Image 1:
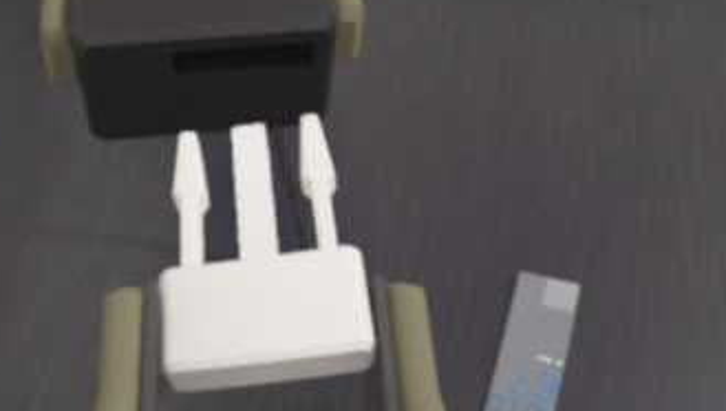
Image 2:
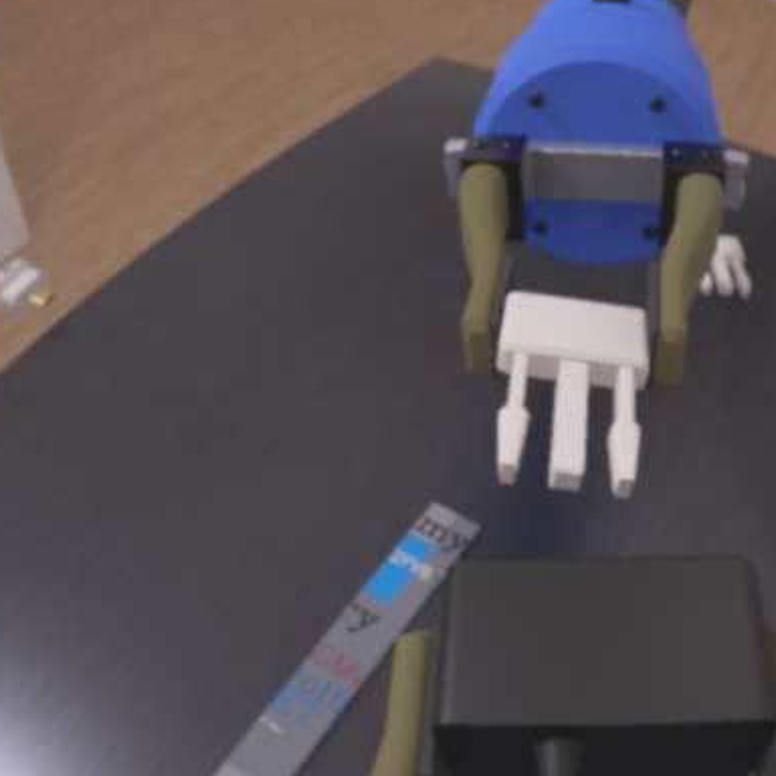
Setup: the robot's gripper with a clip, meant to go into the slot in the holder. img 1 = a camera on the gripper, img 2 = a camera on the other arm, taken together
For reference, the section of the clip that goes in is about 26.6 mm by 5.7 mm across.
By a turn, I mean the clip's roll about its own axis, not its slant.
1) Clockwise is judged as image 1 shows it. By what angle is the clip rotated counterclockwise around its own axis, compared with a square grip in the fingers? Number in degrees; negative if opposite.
8.6
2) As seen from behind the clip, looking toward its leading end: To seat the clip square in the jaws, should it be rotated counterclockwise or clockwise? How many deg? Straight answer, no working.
clockwise, 8.6°
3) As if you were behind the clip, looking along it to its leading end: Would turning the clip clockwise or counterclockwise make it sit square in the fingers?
clockwise
